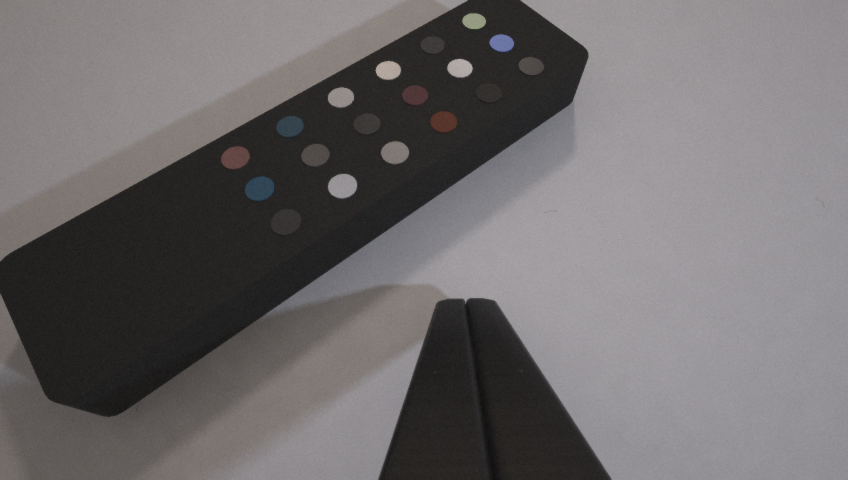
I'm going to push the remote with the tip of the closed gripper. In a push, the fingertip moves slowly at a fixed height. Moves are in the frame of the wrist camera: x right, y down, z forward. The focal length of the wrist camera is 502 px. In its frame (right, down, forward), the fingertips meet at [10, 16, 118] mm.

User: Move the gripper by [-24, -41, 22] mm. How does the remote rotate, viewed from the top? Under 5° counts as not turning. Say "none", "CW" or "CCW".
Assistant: CCW
